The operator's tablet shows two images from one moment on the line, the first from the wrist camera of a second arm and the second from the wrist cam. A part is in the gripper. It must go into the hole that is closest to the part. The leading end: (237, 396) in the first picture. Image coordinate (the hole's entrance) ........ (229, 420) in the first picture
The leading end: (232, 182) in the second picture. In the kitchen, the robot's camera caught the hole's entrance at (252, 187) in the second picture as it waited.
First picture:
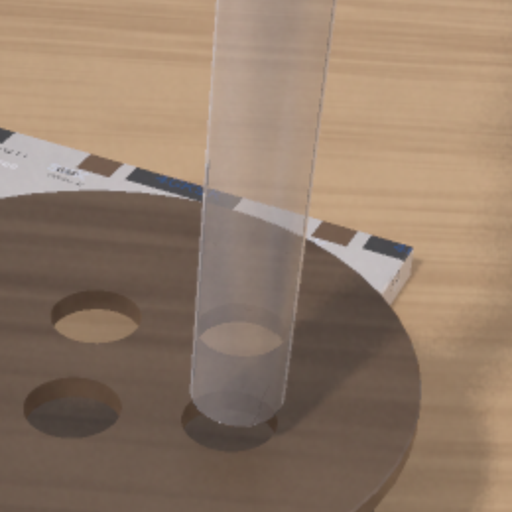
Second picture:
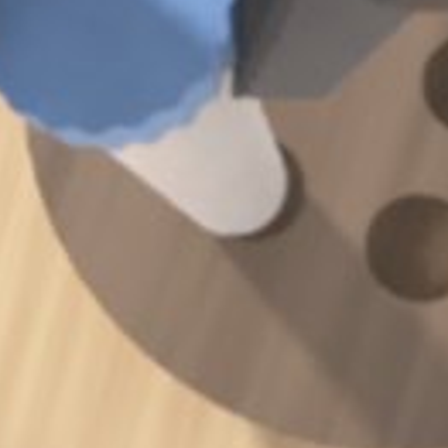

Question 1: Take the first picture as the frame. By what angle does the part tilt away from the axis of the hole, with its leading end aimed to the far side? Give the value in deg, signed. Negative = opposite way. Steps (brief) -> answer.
Leading end at (237, 396)
50 mm back along its center line: (262, 139)
If it were straight, that would be at (251, 114)
The difference has a component of 21.6 px to the near side
At about 3.58 px/mm, that's 21.6 / 3.58 = 6.0 mm
Its back end leans asin(6.0 / 50) = 7° that way, so its leading end points to the far side
=> 7
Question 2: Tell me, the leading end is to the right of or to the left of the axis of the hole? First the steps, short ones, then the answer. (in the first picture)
Leading end at (237, 396), hole at (229, 420)
Gap along the axis ≈ 7.6 mm
Pushed straight in, it lands at (235, 432)
Its miss has a component of 6.4 px right
Scale that way ≈ 6.13 px/mm
Offset = 6.4 / 6.13 = 1.0 mm
=> Right
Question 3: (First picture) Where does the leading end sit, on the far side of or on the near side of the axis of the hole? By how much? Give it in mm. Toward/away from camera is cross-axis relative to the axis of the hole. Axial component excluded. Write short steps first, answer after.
Leading end at (237, 396), hole at (229, 420)
Gap along the axis ≈ 7.6 mm
Pushed straight in, it lands at (235, 432)
Its miss has a component of 11.6 px to the near side
Scale that way ≈ 3.9 px/mm
Offset = 11.6 / 3.9 = 3.0 mm
=> 3.0 mm to the near side
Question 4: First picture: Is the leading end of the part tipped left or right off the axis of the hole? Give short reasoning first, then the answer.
Leading end at (237, 396)
50 mm back along its center line: (262, 139)
If it were straight, that would be at (251, 114)
The difference has a component of 12.1 px right
At about 7.31 px/mm, that's 12.1 / 7.31 = 1.7 mm
Its back end leans asin(1.7 / 50) = 2° that way, so its leading end points left
=> Left
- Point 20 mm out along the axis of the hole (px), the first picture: (234, 321)
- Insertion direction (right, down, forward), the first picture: [-0.11, 0.75, 0.65]
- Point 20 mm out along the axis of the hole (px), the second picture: (260, 171)
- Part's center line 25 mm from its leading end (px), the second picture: (215, 159)
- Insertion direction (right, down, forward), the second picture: [0.08, 0.15, 0.99]
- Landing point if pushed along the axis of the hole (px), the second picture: (230, 188)
